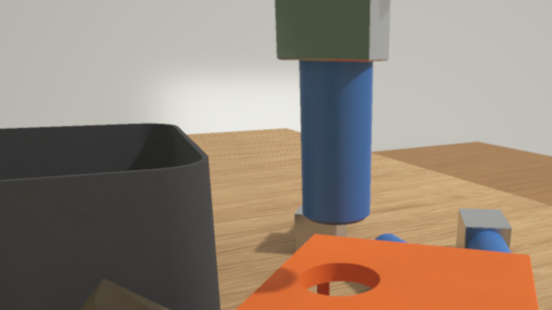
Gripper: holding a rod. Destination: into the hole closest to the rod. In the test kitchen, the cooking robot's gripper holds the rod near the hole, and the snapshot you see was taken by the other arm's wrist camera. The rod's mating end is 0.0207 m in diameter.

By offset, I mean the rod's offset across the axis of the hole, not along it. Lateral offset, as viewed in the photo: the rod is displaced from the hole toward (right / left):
Left
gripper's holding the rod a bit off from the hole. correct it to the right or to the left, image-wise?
to the right
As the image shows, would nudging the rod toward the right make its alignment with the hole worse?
No
